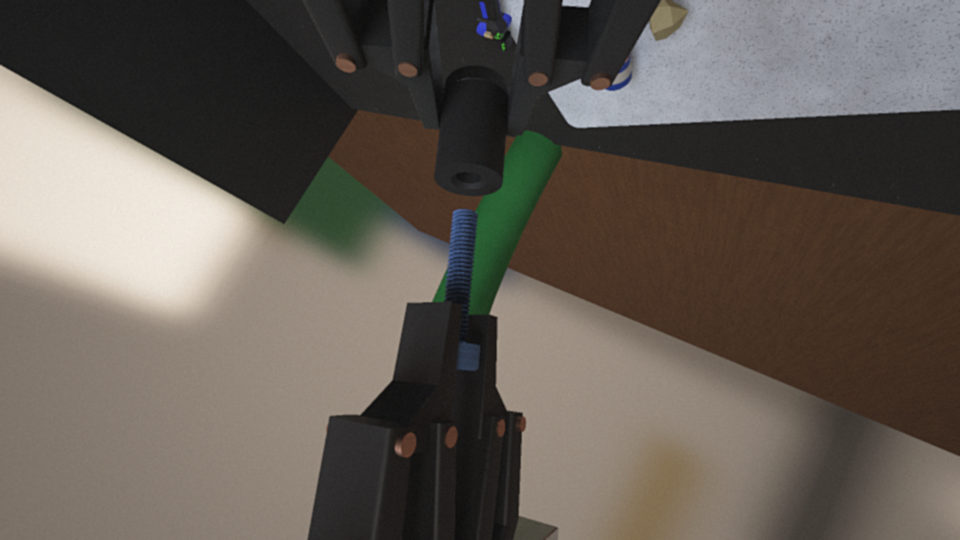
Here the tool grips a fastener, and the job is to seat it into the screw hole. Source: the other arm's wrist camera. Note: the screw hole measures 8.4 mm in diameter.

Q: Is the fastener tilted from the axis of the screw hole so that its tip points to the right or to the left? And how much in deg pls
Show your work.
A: Tip at [465, 213]
20 mm back along its center line: [459, 277]
If it were straight, that would be at [459, 277]
The difference has a component of 0.1 px to the left
At about 3.41 px/mm, that's 0.1 / 3.41 = 0.0 mm
Its rear end leans asin(0.0 / 20) = 0° that way
=> 0°
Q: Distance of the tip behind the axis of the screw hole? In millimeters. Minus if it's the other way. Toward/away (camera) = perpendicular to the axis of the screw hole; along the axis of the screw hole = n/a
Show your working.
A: Tip at [465, 213], screw hole at [468, 181]
Gap along the axis ≈ 11.0 mm
Pushed straight in, it lands at [468, 181]
Its miss has a component of 0.0 px toward the viewer
Scale that way ≈ 1.51 px/mm
Offset = 0.0 / 1.51 = 0.0 mm
=> 0.0
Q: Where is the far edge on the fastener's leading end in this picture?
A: [465, 218]
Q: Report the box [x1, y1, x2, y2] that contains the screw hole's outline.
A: [455, 174, 481, 187]
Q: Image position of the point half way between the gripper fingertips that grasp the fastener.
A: [455, 310]
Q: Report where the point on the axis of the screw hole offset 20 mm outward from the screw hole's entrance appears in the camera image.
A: [462, 241]
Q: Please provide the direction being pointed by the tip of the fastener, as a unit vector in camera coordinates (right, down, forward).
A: [0.08, -0.97, 0.24]
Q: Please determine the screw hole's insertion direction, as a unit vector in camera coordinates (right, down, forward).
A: [0.08, -0.97, 0.24]
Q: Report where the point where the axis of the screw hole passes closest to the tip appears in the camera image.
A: [465, 213]
